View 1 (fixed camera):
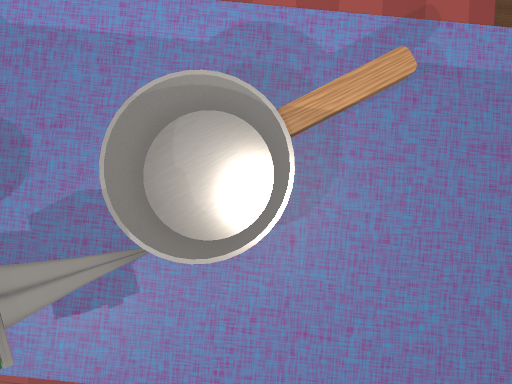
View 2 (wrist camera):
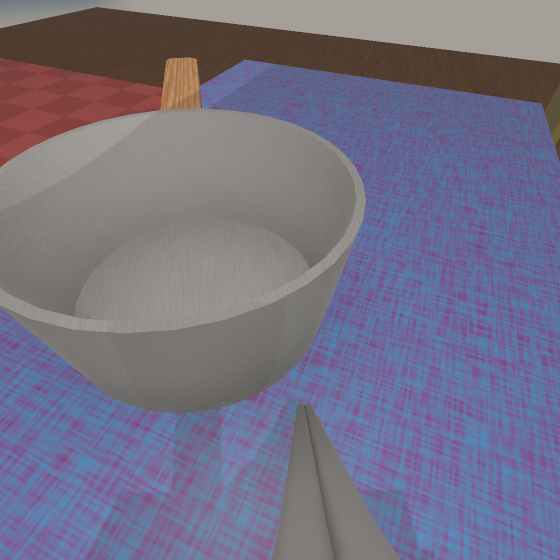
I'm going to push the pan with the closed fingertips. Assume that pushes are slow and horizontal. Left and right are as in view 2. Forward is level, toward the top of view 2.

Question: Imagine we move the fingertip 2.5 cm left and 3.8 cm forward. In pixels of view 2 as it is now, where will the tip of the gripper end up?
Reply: (243, 327)

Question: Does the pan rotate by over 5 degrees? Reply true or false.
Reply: false
